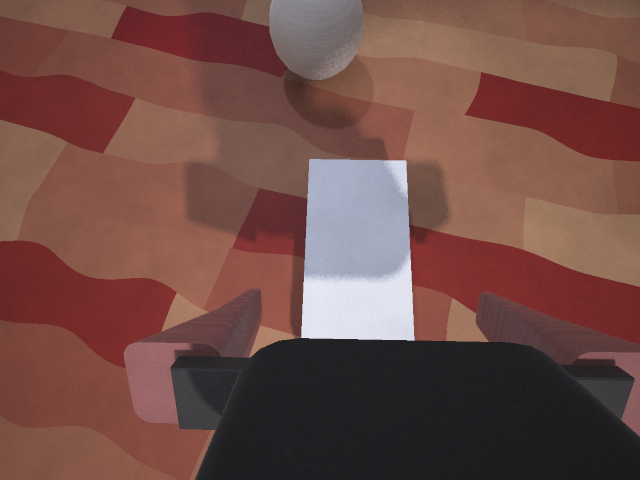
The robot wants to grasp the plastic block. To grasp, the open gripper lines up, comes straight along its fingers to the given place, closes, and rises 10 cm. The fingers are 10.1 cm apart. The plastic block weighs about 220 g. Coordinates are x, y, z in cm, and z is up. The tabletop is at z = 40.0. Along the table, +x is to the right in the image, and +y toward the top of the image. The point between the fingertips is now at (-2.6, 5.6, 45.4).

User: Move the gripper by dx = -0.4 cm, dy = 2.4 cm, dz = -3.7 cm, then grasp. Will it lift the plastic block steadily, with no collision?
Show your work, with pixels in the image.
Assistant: Open fingertips: (269, 267) and (435, 269)
Their height above the table: 1.7 cm
Way in: clear.
The fingers overlap it by 2.2 cm from their tips.
Width at the pads: 5.9 cm
Once gripped, the pads press on it head-on.
Weight: about 220 g
Center of mass: (354, 266)
The pads can hold that.
Answer: Yes

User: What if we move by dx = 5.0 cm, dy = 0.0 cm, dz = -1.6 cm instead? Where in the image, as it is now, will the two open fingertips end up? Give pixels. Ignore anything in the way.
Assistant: (363, 305) and (561, 308)

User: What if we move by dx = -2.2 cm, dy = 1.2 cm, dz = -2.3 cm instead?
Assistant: (233, 284) and (414, 287)

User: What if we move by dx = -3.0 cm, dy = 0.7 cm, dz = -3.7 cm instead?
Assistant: (226, 295) and (395, 298)
